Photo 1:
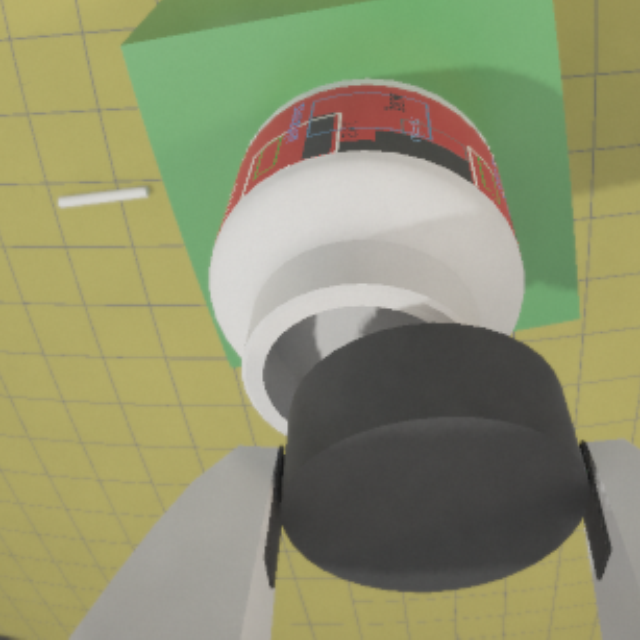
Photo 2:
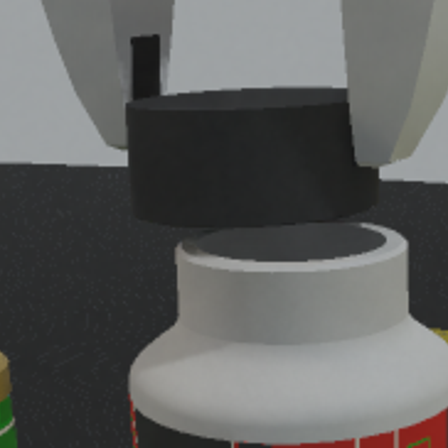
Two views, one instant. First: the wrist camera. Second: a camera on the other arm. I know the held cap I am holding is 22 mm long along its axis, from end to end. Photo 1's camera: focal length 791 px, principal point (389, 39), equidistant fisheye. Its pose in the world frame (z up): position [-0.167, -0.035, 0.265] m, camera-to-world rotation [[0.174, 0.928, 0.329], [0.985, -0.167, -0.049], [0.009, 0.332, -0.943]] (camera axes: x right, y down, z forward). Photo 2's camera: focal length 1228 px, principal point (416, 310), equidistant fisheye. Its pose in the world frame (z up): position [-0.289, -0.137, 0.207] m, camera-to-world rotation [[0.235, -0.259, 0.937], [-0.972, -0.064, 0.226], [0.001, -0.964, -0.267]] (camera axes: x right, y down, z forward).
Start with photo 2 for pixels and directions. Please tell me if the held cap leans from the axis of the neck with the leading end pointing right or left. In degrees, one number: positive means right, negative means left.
1
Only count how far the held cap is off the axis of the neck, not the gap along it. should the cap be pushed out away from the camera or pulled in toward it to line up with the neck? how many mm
pulled in toward the camera, 11 mm
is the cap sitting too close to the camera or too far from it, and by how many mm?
too far from the camera, 11 mm
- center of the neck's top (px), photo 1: (364, 383)
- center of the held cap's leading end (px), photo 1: (427, 423)
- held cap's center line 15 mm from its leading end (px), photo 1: (433, 484)
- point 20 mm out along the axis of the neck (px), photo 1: (362, 462)
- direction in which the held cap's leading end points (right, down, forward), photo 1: [-0.03, -0.33, 0.94]
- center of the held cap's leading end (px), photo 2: (255, 204)
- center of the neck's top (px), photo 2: (291, 240)
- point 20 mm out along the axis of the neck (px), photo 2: (289, 141)
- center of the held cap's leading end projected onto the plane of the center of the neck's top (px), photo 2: (256, 230)
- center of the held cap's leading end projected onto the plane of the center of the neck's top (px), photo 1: (426, 403)
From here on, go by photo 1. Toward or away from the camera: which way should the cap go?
Toward the camera
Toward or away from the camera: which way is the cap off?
Away from the camera
